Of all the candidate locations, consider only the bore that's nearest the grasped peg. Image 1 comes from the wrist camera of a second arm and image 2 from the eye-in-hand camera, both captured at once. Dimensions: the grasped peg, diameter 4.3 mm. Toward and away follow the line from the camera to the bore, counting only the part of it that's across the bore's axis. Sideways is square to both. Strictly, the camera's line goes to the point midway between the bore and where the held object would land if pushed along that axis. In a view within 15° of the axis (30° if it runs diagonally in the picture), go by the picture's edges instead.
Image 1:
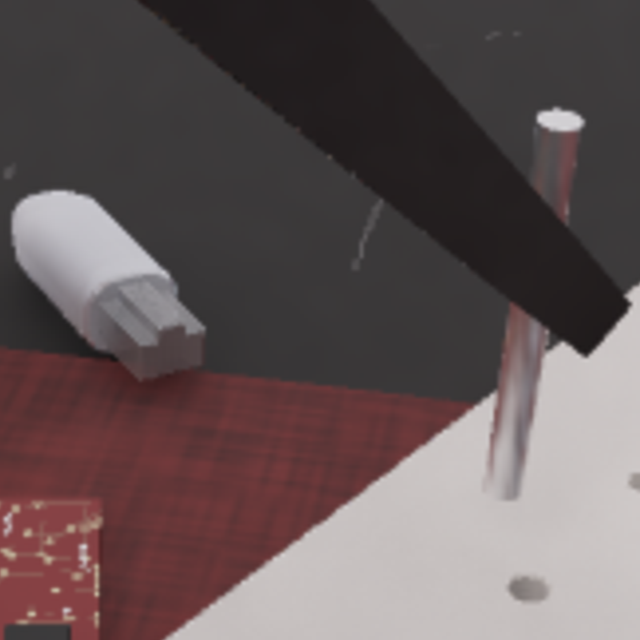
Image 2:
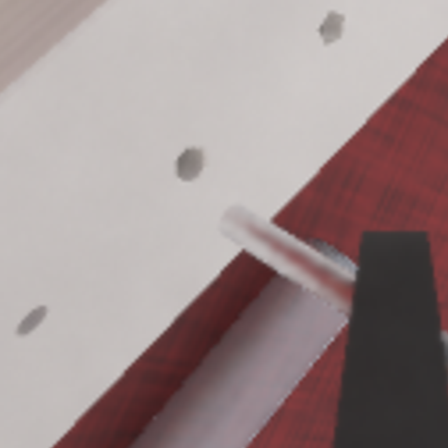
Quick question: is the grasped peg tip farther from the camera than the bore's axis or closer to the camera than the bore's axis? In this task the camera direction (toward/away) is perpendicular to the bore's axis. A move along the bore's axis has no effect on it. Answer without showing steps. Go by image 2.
closer
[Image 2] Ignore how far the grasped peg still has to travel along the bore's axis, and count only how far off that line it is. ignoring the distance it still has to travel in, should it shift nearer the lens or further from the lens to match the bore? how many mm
further from the lens, 4.1 mm
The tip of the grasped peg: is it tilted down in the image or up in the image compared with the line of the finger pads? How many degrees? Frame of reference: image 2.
up, 2 degrees
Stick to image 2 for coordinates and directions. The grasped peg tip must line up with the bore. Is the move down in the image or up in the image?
up
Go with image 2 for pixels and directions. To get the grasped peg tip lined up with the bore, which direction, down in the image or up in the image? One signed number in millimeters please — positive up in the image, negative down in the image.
3.4
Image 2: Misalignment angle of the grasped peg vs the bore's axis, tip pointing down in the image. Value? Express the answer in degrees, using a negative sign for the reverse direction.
-1
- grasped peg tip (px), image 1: (502, 489)
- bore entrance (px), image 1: (528, 587)
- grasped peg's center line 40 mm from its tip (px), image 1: (555, 153)
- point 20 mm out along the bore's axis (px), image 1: (550, 443)
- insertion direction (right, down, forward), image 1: [-0.02, 0.78, 0.63]
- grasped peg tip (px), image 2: (233, 220)
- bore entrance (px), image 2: (191, 165)
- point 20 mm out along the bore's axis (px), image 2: (294, 223)
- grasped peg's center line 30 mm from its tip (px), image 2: (415, 336)
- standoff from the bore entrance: 15.0 mm
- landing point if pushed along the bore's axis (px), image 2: (158, 176)
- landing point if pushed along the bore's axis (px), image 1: (488, 597)
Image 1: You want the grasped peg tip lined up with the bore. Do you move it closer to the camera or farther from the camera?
farther
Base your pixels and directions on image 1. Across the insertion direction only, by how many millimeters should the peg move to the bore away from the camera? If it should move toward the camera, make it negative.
+2.9 mm
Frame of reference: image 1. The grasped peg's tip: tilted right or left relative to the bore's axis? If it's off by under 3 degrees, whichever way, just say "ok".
ok
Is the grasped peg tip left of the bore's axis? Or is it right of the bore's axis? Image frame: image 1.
left
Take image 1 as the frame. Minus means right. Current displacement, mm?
4.5 mm
